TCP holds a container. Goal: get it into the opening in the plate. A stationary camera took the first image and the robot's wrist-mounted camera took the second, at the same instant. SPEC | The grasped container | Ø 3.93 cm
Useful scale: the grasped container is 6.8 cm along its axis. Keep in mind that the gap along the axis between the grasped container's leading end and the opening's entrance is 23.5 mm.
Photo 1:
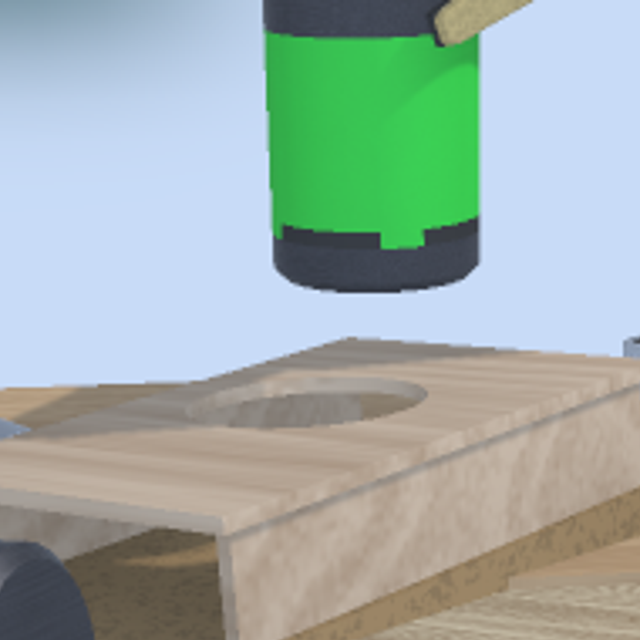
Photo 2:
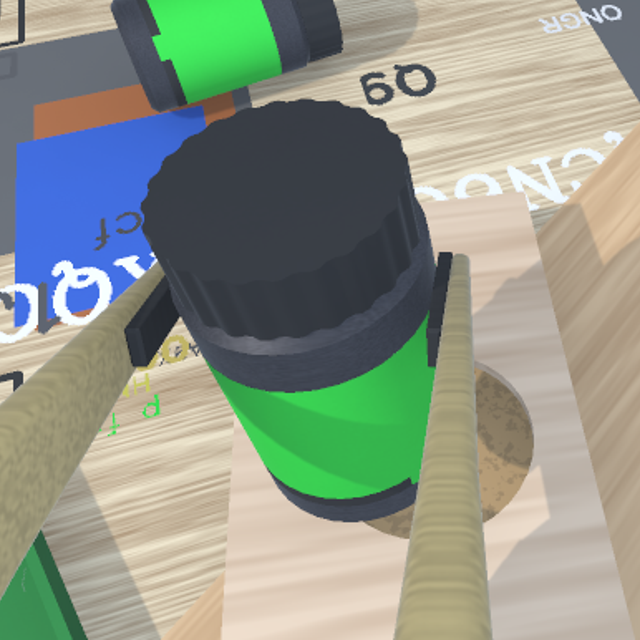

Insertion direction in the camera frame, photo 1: [0.06, 0.93, 0.36]
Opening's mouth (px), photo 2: (430, 439)
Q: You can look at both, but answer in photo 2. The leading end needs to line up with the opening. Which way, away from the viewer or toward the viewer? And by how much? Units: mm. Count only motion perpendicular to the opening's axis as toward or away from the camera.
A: Away, 8.8 mm
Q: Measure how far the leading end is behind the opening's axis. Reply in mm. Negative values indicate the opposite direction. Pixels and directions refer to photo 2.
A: -8.8
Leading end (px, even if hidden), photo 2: (367, 432)
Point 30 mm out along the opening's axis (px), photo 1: (294, 244)
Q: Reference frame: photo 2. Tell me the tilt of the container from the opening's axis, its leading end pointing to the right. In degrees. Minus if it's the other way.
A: +4
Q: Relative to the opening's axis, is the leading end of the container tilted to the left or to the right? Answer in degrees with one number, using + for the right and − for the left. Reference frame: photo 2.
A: +4
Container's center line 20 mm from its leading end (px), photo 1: (374, 165)
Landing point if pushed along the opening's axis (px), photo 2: (380, 486)
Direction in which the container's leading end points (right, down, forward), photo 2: [0.07, 0.68, 0.73]
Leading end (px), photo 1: (377, 273)
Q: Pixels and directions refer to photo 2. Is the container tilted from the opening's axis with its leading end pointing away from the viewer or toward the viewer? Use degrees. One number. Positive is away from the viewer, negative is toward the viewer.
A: -1
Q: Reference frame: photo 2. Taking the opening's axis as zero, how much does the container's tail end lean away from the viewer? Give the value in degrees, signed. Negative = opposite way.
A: +1
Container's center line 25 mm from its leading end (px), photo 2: (341, 359)
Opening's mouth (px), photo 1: (306, 401)
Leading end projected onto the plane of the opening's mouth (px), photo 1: (385, 395)
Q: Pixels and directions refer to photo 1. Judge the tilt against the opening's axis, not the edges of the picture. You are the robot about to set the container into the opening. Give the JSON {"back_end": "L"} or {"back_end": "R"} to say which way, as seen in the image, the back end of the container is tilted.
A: {"back_end": "R"}
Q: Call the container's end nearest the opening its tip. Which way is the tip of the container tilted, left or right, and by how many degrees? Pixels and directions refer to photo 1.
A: Left, 2 degrees
